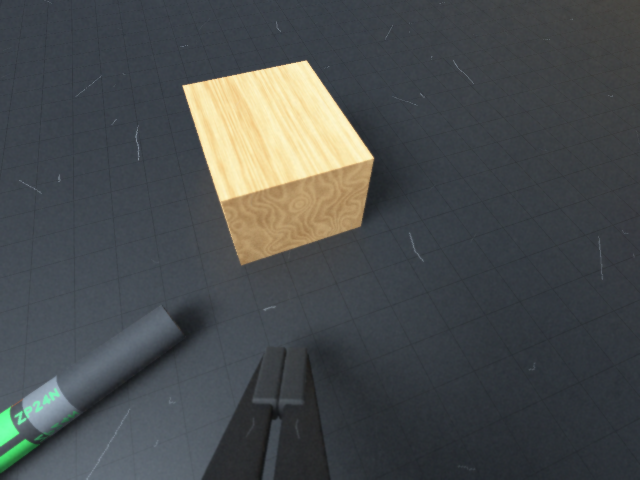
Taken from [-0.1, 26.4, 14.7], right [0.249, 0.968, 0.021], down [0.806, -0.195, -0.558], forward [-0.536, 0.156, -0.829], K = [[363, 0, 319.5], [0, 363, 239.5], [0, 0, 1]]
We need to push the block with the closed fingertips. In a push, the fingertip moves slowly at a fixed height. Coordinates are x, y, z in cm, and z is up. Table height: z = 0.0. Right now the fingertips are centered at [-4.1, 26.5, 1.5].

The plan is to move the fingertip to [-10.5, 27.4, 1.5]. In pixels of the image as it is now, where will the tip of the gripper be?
[277, 214]

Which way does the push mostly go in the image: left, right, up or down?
up

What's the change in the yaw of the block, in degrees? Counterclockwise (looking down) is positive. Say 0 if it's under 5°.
0
